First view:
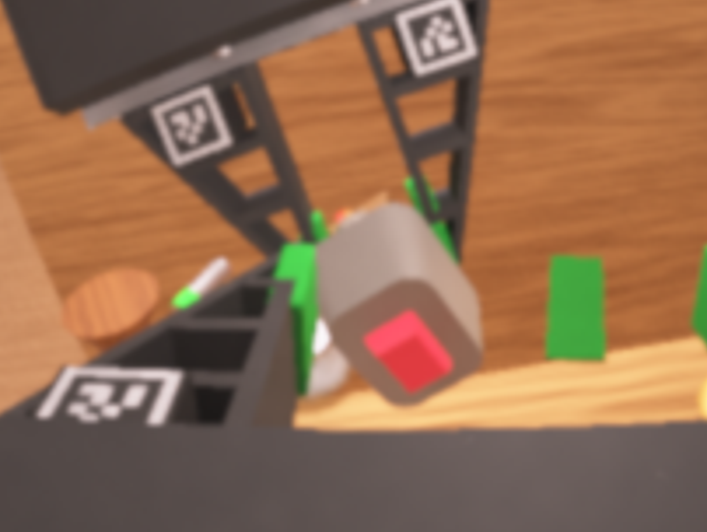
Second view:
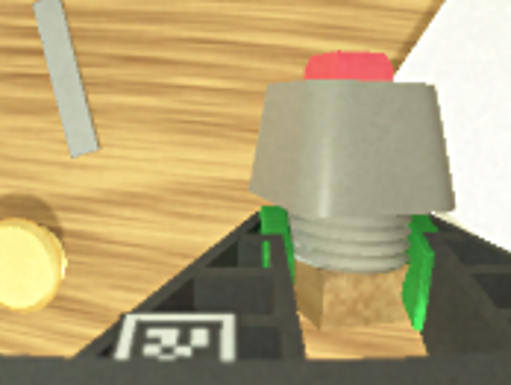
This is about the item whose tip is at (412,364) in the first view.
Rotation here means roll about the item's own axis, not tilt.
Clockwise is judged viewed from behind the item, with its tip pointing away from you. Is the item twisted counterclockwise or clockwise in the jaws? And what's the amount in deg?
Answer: Clockwise, 14°
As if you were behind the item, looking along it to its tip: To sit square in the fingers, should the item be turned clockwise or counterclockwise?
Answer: Counterclockwise
